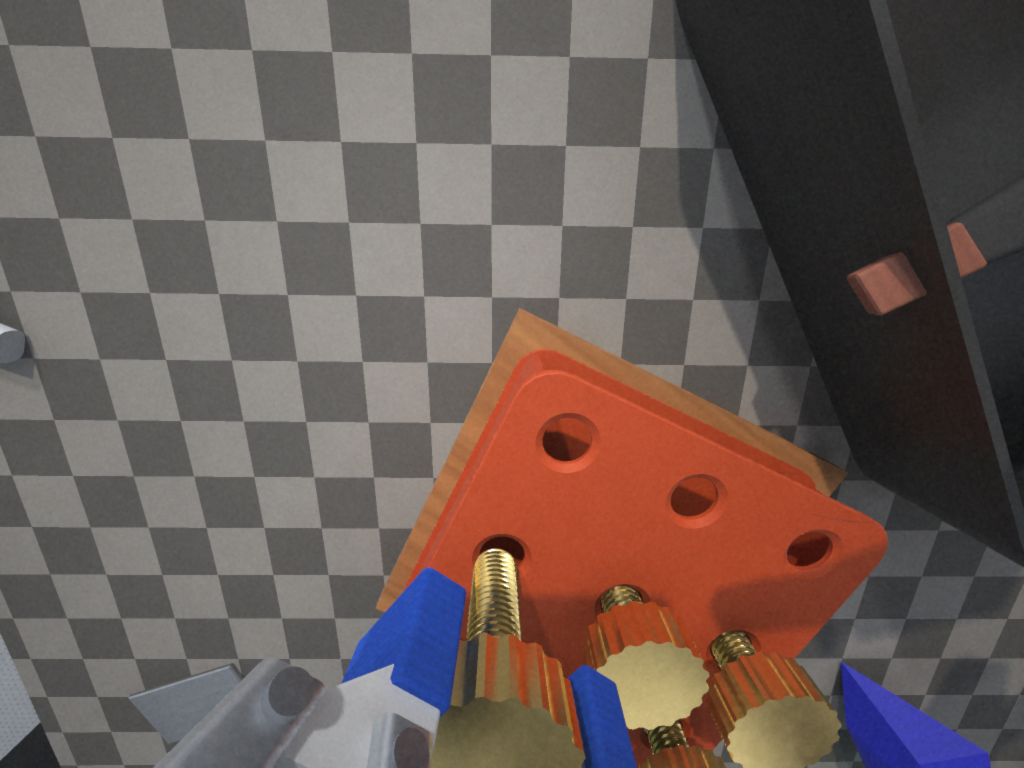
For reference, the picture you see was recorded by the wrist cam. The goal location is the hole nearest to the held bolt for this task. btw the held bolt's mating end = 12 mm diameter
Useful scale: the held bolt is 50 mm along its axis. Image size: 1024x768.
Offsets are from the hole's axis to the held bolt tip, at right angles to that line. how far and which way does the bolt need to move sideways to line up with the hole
1.8 mm right

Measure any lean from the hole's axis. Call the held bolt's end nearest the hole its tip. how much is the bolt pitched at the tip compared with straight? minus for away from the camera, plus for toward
-7°

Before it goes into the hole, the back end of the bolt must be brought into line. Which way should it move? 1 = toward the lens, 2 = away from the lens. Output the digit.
2
